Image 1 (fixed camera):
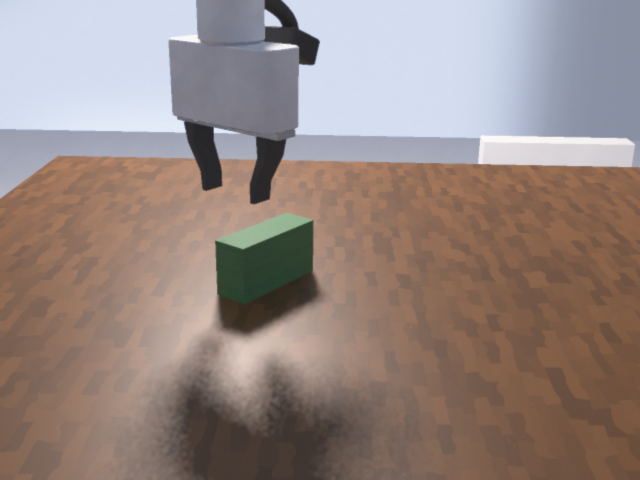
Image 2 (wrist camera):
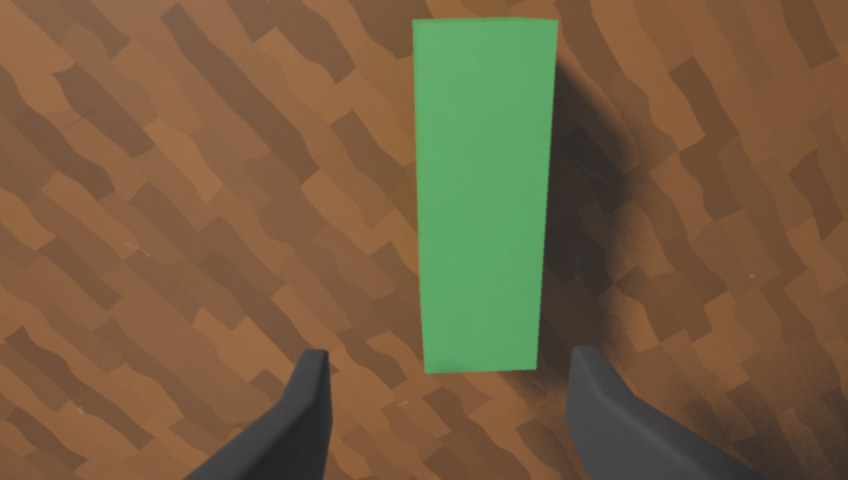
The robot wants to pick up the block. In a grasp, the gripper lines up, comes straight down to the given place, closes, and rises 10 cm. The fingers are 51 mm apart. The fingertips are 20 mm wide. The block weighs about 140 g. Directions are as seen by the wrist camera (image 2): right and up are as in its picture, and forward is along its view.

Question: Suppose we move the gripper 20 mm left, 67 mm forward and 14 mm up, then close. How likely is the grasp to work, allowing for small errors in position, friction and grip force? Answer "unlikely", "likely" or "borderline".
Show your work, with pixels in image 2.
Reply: Open fingertips: (302, 294) and (457, 292)
Their height above the table: 19 mm
Way in: a finger hits the block at (485, 370).
Answer: unlikely

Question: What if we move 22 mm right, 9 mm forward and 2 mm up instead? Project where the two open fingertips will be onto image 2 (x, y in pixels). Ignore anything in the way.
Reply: (433, 368) and (653, 365)
